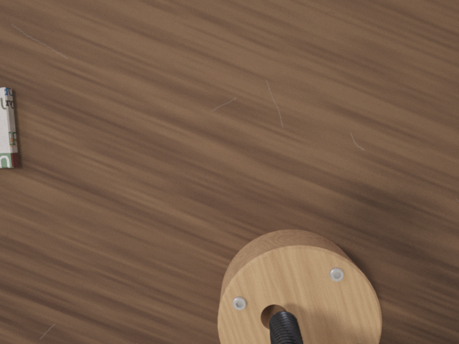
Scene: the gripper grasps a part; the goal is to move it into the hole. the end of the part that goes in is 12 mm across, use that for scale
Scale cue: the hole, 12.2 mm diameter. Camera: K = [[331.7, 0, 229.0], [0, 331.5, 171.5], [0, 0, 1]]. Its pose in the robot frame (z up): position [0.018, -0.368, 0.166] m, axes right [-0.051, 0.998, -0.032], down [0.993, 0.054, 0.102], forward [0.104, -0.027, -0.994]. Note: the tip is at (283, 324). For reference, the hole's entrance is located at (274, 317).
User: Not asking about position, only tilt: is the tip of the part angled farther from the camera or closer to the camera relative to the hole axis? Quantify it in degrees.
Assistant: 2 degrees farther
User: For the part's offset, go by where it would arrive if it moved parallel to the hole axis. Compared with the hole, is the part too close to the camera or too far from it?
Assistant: Too close
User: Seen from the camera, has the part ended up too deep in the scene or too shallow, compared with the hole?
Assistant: Too shallow
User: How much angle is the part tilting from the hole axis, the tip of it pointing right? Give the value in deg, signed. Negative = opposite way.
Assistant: +2
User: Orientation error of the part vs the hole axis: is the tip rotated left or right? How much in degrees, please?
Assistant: 2 degrees right
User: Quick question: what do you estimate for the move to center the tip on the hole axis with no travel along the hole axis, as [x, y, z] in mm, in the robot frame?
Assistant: [4.1, -2.2, 0.0]
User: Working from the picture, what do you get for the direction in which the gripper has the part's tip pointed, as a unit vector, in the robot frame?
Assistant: [0.03, 0.04, -1.00]
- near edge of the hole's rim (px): (271, 304)
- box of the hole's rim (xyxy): [260, 304, 288, 330]
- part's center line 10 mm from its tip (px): (285, 338)
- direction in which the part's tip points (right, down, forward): [0.07, -0.07, 1.00]
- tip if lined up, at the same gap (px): (277, 333)
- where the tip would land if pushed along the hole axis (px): (279, 308)
